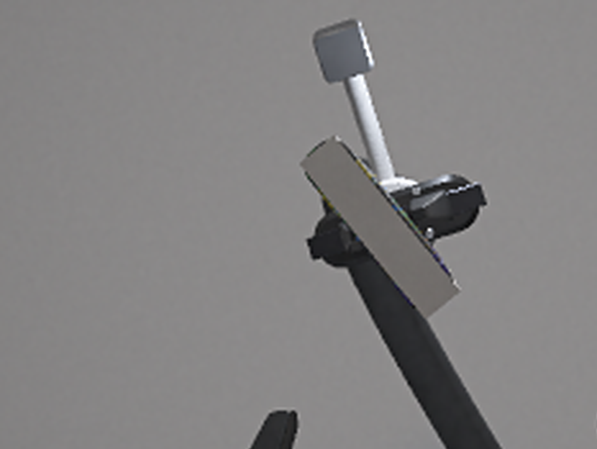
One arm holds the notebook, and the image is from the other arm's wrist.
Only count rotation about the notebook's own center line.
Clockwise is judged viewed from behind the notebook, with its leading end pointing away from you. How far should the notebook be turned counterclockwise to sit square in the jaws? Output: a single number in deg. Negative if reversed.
21
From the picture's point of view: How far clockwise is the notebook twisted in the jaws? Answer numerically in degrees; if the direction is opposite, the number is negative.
-21
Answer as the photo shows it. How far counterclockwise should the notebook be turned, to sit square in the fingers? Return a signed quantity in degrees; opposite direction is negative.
-21
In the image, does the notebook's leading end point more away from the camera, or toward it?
toward
